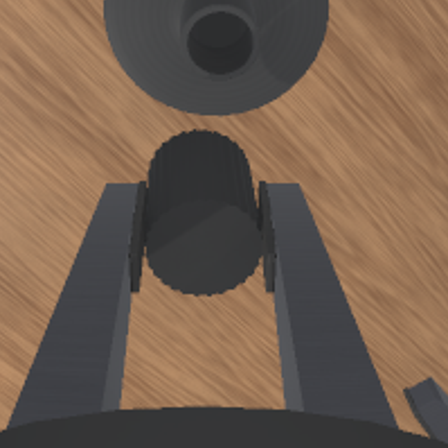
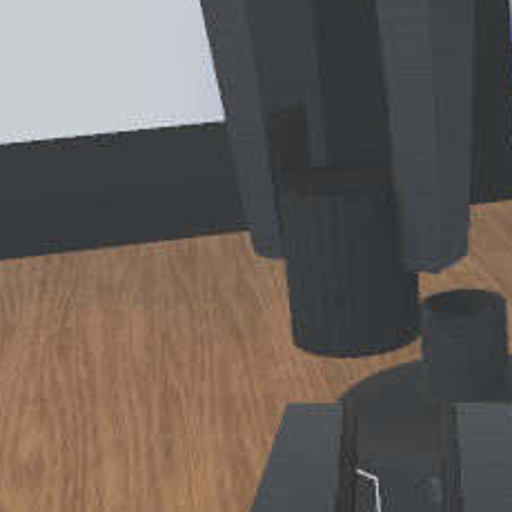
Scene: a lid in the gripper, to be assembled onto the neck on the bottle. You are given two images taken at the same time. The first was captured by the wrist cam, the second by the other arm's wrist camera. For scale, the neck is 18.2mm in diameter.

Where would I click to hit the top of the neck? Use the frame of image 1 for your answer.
[220, 43]
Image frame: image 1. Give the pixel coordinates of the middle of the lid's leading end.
[199, 175]
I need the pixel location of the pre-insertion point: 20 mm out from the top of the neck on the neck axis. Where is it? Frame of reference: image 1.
[224, 78]
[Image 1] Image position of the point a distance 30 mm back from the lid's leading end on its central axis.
[204, 249]
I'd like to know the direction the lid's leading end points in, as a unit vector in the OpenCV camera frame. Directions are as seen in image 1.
[-0.04, -0.39, 0.92]
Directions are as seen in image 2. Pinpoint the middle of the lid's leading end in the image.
[356, 334]
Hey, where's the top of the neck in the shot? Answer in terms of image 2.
[462, 301]
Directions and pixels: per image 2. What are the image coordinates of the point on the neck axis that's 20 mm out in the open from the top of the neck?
[455, 207]
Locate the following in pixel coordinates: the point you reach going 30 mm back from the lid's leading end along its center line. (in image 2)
[345, 179]
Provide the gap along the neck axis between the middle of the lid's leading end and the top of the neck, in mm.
3.2 mm
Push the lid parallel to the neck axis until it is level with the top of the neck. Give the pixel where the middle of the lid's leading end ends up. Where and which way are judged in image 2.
[358, 350]
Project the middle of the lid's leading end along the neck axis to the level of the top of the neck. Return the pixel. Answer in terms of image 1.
[199, 168]
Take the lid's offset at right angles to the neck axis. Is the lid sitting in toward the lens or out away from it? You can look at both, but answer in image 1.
out
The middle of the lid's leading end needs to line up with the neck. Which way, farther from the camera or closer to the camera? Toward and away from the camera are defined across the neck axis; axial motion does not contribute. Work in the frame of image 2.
farther
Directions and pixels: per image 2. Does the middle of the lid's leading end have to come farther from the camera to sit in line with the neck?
yes
